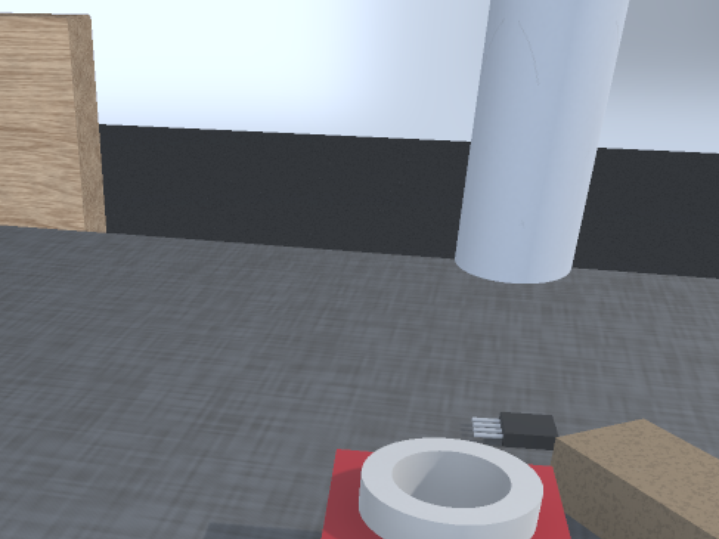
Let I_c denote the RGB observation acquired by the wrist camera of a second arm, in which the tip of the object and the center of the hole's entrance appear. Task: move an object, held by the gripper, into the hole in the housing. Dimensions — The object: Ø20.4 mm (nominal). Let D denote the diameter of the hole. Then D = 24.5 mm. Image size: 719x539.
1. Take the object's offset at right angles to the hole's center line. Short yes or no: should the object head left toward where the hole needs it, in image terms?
Yes
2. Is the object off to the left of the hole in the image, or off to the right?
It's off to the right.
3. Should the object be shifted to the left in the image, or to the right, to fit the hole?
It should be shifted to the left.
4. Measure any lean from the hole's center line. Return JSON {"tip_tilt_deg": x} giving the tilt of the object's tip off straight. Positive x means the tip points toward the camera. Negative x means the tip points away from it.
{"tip_tilt_deg": -4}
